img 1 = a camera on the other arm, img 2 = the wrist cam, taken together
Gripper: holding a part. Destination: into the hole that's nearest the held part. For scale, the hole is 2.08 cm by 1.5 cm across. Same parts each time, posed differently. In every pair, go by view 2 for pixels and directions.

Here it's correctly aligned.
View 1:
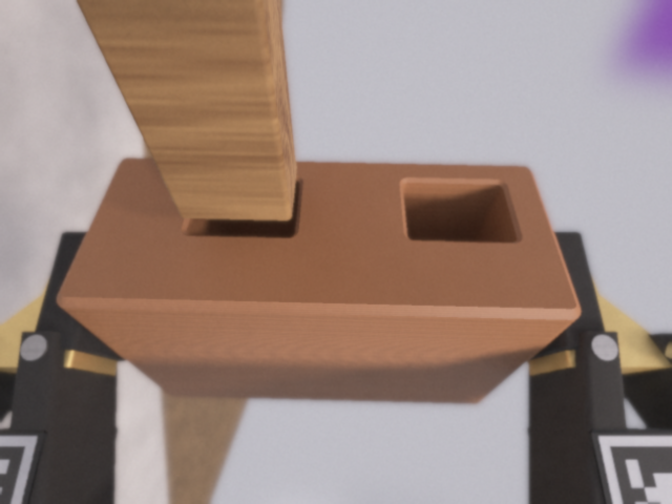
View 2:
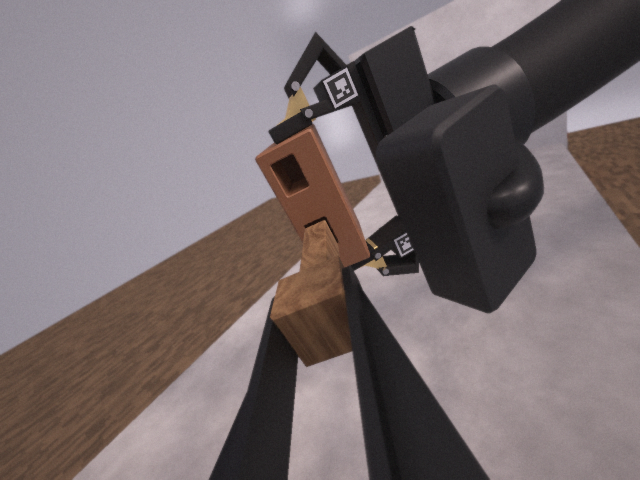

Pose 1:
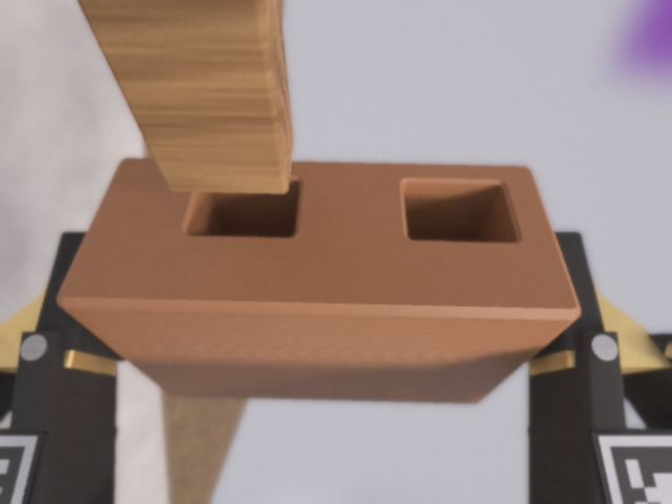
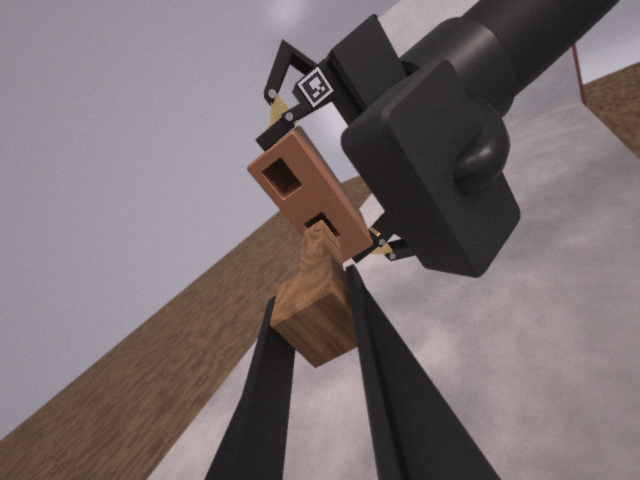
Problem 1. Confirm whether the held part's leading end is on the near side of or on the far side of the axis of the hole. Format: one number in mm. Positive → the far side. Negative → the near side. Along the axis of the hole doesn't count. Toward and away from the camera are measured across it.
0.1
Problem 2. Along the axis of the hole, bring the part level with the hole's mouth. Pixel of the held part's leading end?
(321, 230)

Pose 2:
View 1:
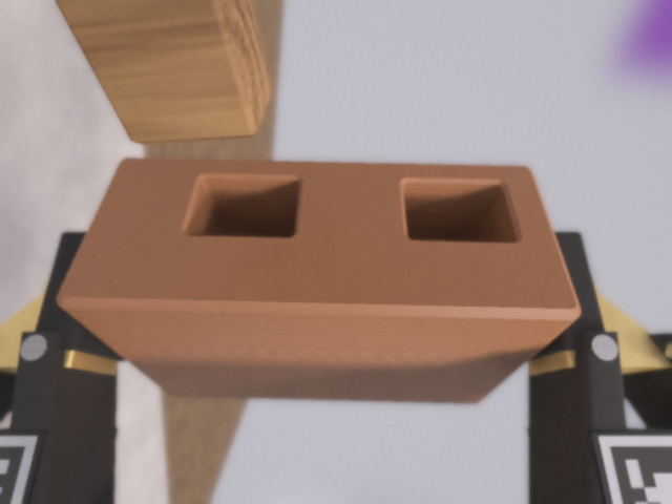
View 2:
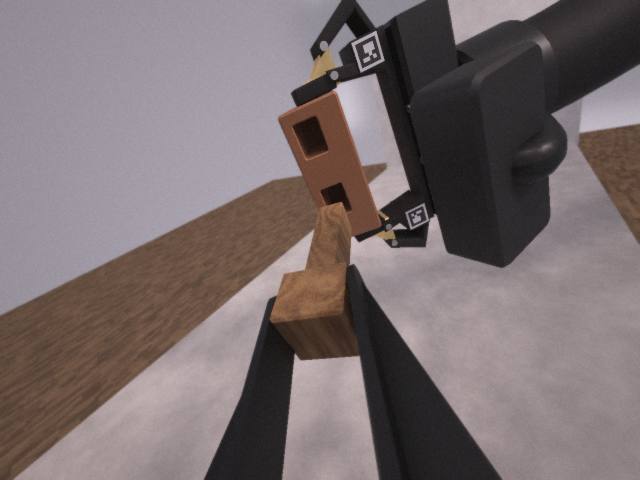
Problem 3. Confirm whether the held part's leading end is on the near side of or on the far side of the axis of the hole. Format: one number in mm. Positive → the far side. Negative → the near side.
3.6
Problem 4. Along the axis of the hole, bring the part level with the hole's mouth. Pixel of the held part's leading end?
(335, 206)

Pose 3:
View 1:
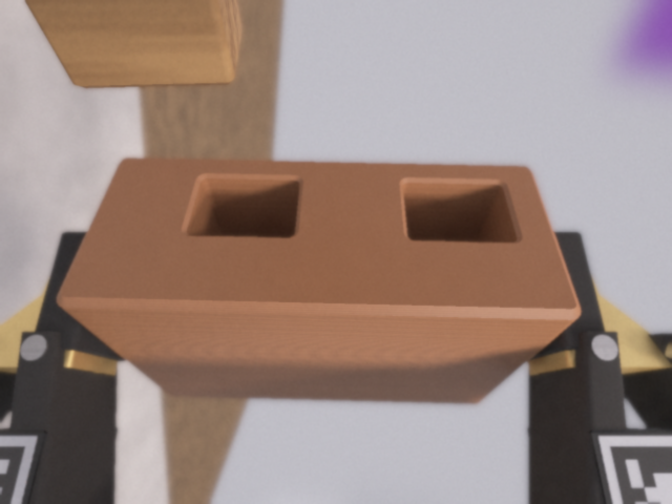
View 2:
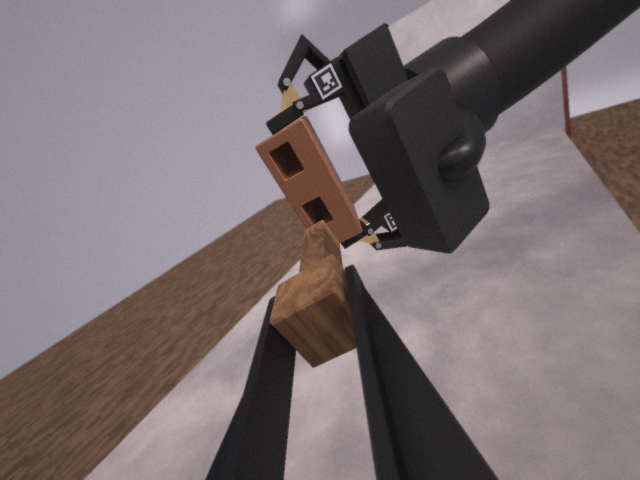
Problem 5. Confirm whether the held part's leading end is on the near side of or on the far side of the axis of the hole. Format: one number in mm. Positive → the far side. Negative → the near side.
4.5
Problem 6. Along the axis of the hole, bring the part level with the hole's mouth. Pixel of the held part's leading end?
(321, 219)

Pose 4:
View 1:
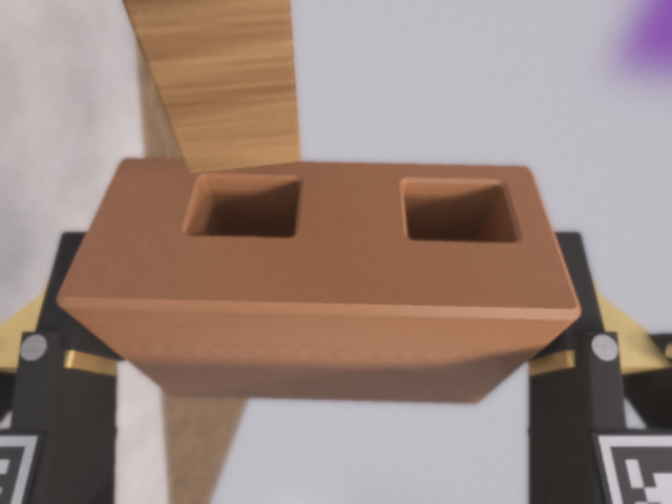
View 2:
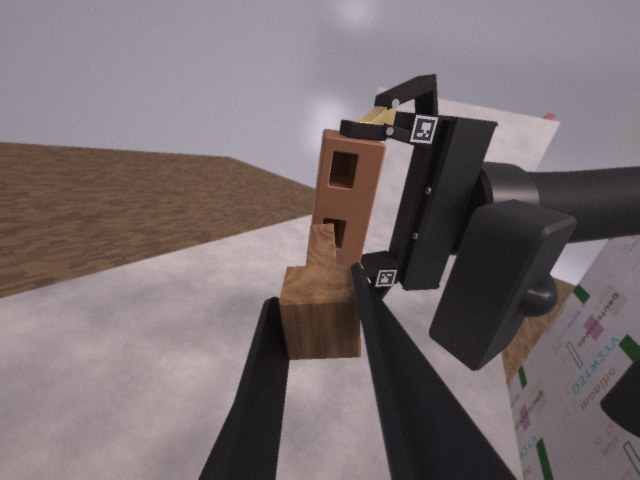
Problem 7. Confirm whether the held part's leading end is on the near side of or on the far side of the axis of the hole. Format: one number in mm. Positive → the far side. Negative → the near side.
-1.8
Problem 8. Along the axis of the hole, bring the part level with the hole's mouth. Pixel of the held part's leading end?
(322, 232)

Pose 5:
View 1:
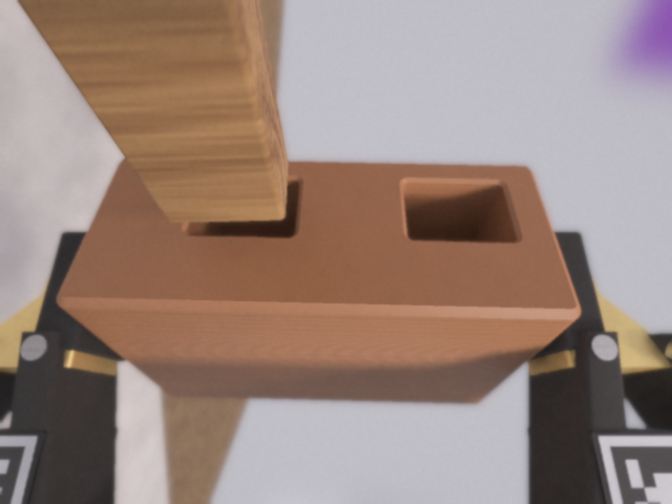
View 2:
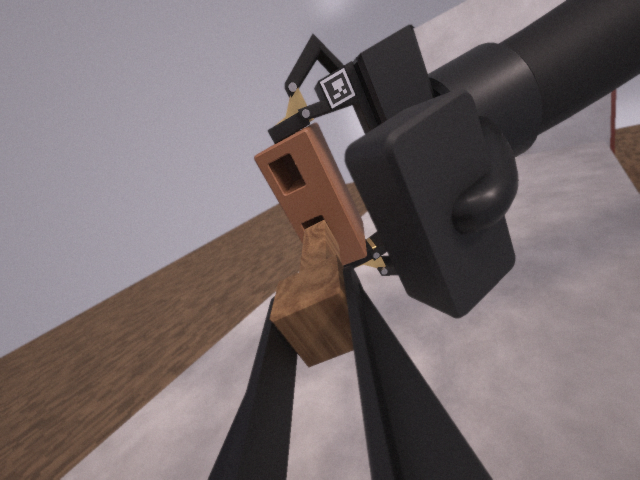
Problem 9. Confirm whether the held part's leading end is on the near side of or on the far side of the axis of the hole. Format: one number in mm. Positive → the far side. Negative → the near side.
-1.0
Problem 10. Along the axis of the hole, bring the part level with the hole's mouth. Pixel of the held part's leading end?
(322, 232)
